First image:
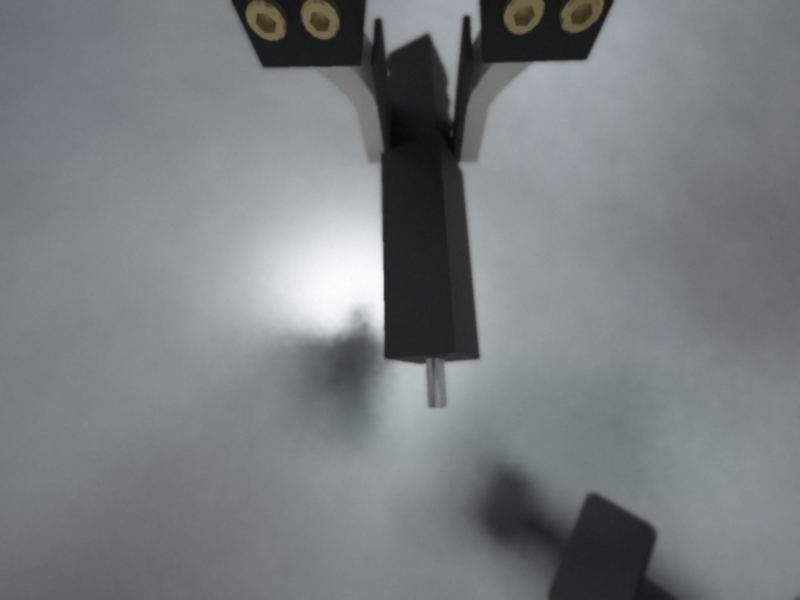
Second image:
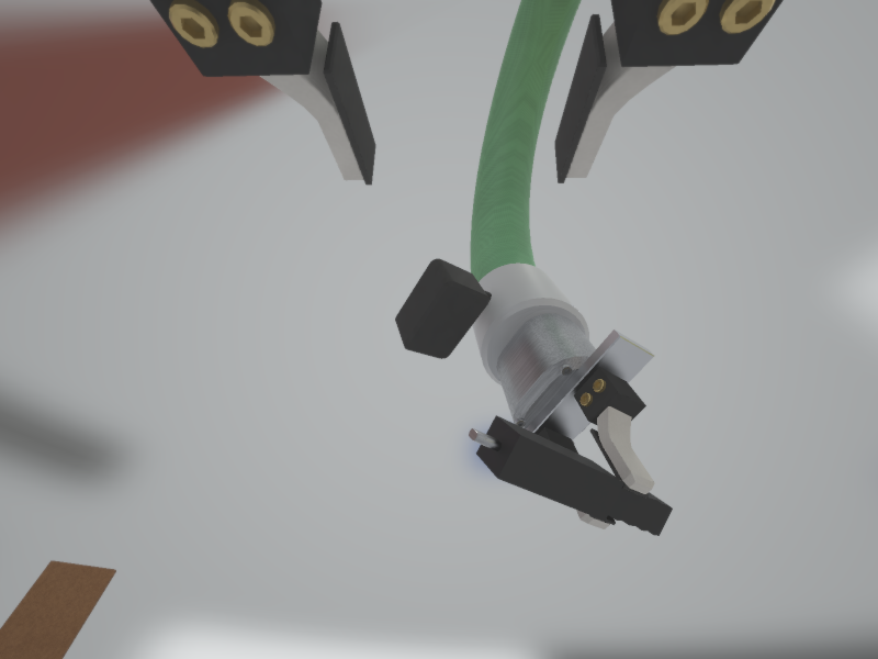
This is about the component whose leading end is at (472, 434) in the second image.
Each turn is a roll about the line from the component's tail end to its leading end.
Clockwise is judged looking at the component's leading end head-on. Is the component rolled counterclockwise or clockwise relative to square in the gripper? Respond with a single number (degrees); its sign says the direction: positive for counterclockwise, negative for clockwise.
24

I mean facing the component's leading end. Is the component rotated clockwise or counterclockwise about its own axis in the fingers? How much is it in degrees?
24° counterclockwise

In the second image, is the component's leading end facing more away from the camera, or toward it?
Toward
